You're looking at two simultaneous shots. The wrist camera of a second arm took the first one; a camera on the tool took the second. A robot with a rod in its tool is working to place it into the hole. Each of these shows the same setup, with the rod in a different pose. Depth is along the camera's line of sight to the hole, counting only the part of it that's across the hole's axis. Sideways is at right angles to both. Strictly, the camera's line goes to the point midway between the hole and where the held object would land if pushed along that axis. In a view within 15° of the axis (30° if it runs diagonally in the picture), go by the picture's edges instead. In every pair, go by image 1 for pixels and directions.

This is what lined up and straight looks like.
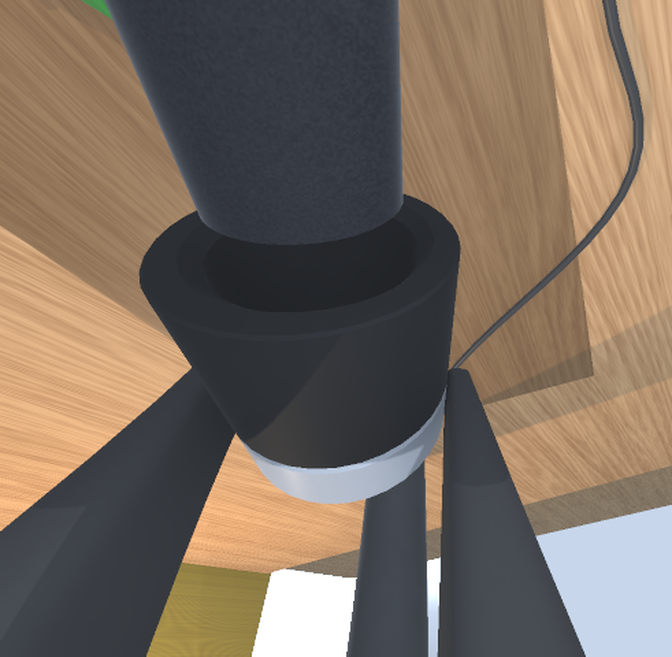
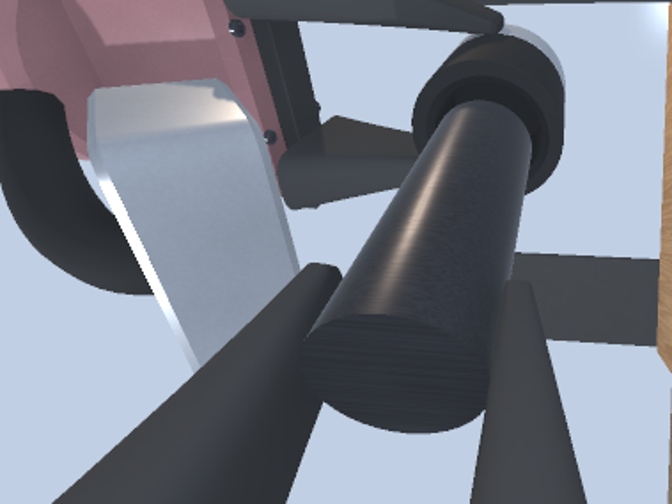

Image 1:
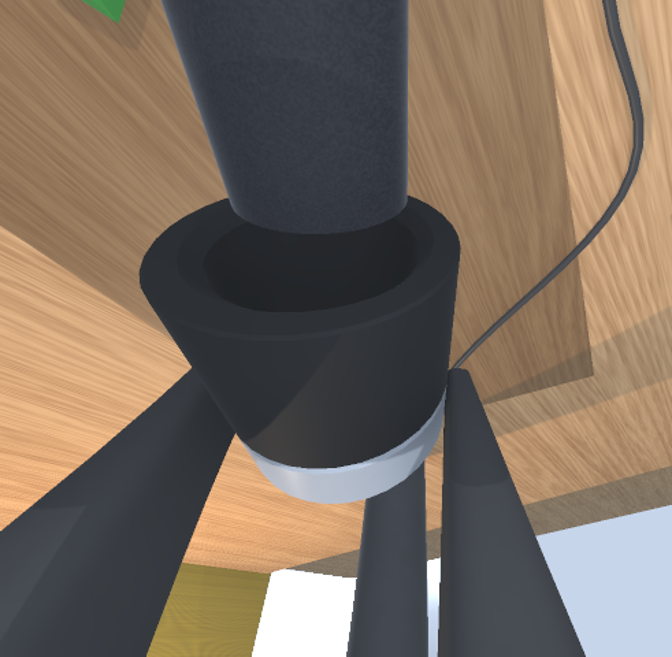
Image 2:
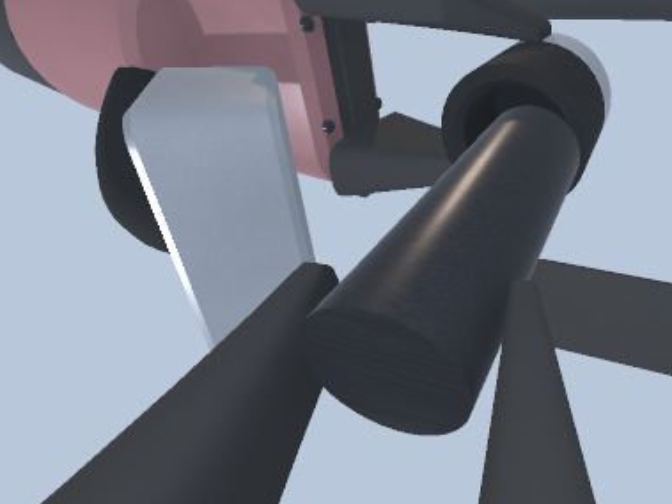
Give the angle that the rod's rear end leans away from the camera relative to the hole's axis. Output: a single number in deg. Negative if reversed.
0

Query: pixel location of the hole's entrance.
(316, 236)

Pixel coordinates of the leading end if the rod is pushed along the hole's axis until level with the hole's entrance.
(328, 215)

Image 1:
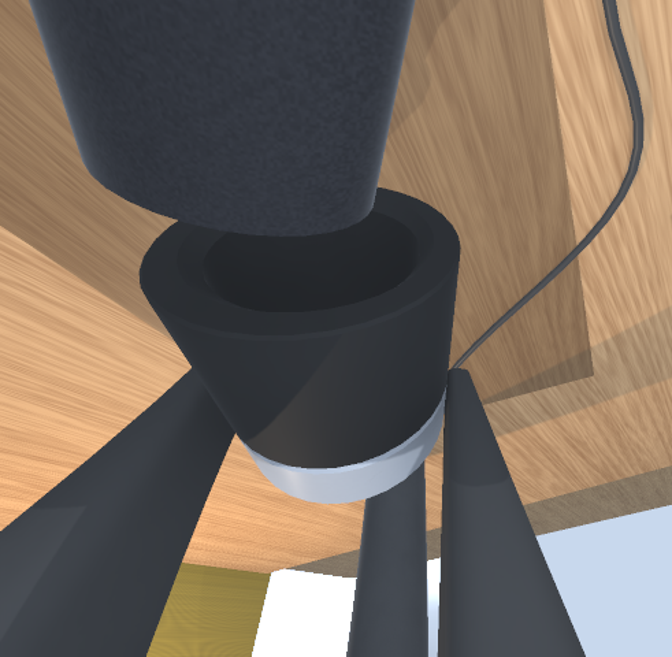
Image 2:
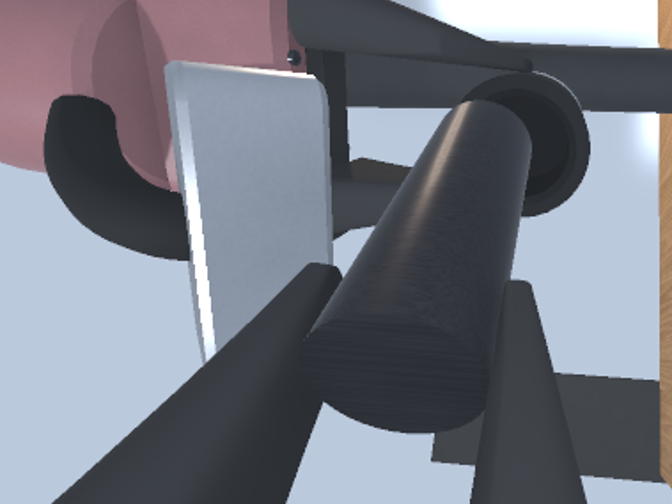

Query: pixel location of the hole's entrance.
(316, 236)

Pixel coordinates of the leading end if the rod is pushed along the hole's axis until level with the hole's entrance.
(281, 265)

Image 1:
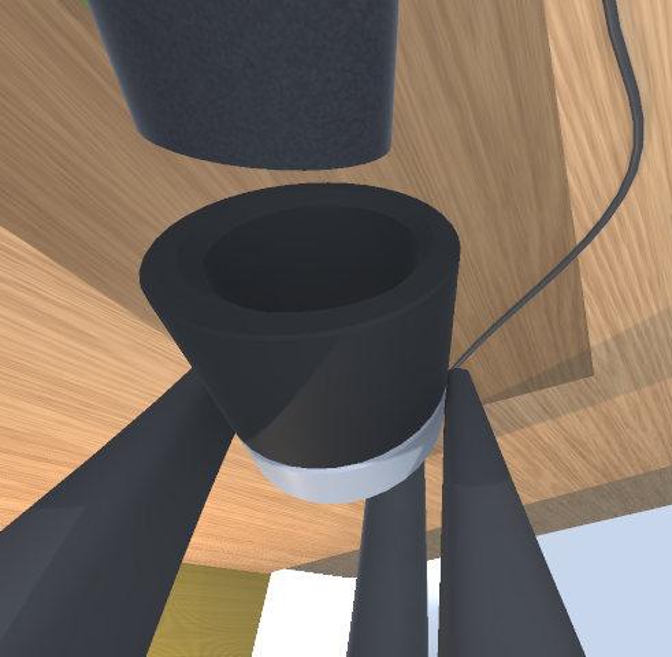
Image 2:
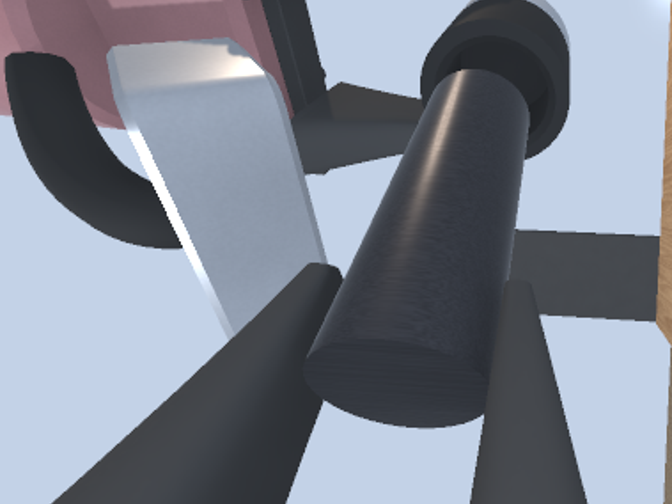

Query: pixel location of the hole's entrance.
(316, 236)

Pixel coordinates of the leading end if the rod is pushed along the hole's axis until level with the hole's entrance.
(305, 241)

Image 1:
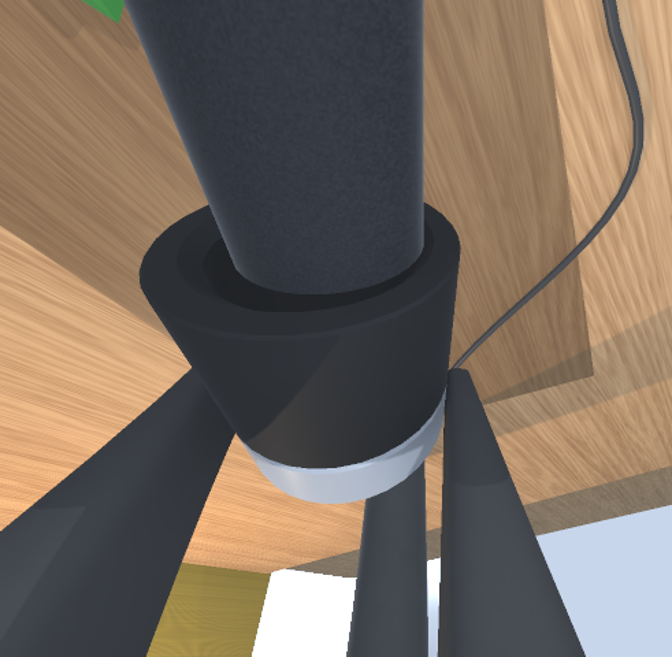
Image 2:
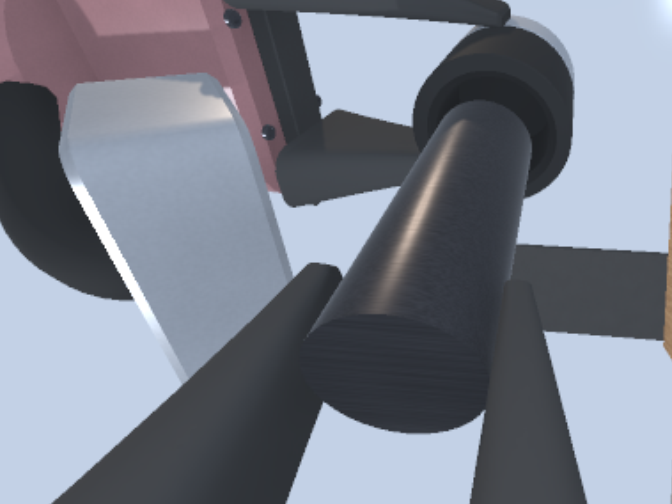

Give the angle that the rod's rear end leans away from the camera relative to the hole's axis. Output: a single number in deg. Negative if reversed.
1

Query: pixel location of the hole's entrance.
(316, 236)

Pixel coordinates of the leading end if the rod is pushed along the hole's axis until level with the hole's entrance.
(334, 244)
